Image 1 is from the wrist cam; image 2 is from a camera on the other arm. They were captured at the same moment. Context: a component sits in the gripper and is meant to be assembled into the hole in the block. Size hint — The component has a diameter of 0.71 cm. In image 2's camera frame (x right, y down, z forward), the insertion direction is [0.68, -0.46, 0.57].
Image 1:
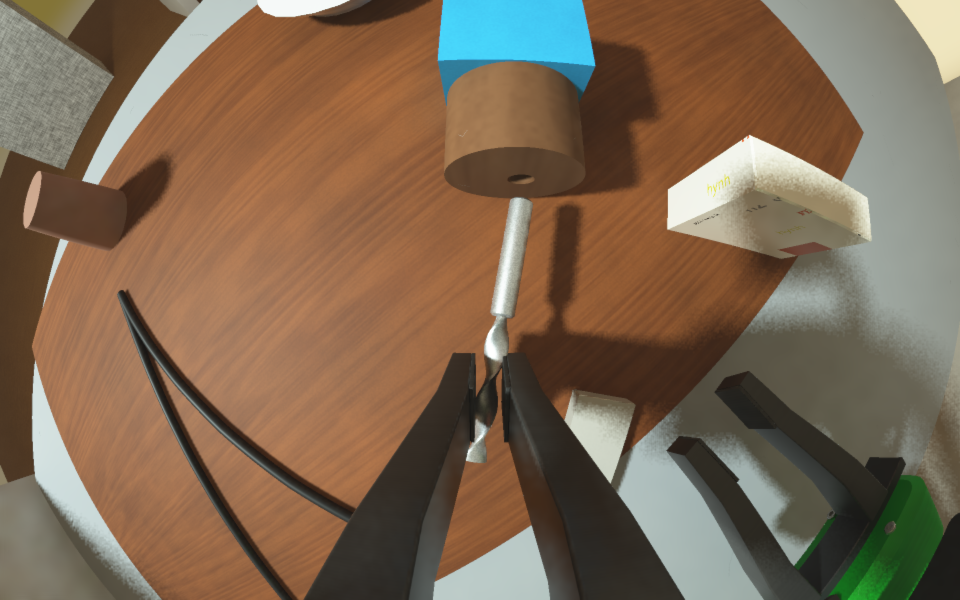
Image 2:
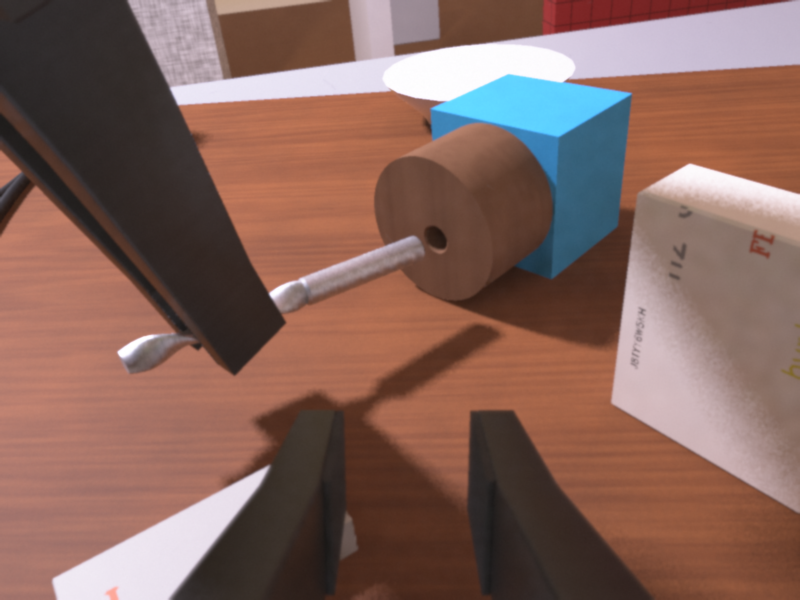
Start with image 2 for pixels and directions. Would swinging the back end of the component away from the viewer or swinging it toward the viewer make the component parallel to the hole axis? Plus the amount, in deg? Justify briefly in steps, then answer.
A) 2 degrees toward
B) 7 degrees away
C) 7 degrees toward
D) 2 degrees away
If it were straight, the component would be seen about 51° from end-on
It's seen about 58° from end-on
Its back end leans 58 - 51 = 7° away from the viewer, so its leading end points toward the viewer
Final answer: C

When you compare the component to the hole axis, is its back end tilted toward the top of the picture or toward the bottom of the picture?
Up

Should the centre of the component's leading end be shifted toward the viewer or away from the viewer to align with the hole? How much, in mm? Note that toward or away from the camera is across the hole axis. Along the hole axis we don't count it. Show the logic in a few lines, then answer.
Image 2: leading end at (418, 248), hole at (435, 239)
Image 1: leading end at (522, 200), hole at (520, 179)
Let g be the gap along the axis, d the offset away from image 2's camera, and s the offset downward in image 2
s ≈ -0.5 mm
In image 2 it looks 5.2 mm out along the axis: 0.76 g + 0.65 d = 5.2
In image 1 it looks 0.2 mm across the axis (right is positive): -0.83 d + 0.56 s = 0.2
Solving: g = 7.3 mm, d = -0.6 mm
Final answer: 0.6 mm away
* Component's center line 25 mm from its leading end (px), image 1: (508, 280)
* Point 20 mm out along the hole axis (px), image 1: (522, 241)
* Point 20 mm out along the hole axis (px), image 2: (385, 270)
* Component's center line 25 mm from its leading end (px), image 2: (340, 278)
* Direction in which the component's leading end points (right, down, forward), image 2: [0.80, -0.34, 0.49]
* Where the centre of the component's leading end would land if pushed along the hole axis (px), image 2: (435, 237)
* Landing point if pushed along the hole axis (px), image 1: (521, 178)
